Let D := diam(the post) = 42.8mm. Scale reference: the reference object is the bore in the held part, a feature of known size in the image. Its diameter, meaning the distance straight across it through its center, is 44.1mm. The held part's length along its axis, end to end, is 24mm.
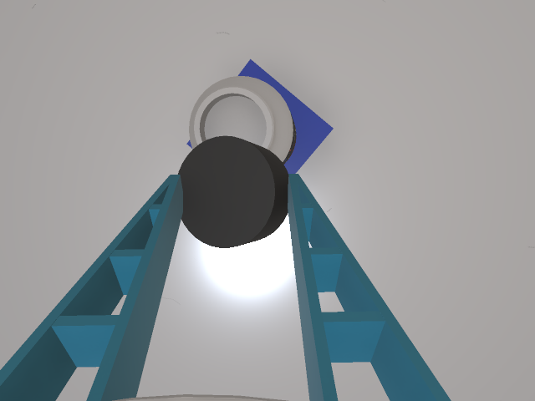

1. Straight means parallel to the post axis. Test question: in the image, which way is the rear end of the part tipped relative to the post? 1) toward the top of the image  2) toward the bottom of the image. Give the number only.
1
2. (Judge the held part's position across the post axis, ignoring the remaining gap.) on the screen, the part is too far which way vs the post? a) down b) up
a
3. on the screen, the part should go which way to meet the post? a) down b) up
b
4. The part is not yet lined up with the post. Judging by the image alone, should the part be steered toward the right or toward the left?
Toward the left
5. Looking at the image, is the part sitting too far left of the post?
No
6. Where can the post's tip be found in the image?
(232, 128)
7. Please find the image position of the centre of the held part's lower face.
(245, 193)
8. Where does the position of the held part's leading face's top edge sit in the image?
(247, 144)
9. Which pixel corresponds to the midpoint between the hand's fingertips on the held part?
(235, 189)
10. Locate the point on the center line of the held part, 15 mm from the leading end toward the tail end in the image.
(231, 192)
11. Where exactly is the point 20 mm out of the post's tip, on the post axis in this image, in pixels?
(223, 125)
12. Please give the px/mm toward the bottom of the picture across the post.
2.0
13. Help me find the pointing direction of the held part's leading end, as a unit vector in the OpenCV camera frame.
[0.36, 0.00, 0.93]
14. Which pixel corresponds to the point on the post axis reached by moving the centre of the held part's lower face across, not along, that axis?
(229, 127)
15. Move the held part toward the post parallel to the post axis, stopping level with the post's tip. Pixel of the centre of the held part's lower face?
(248, 191)
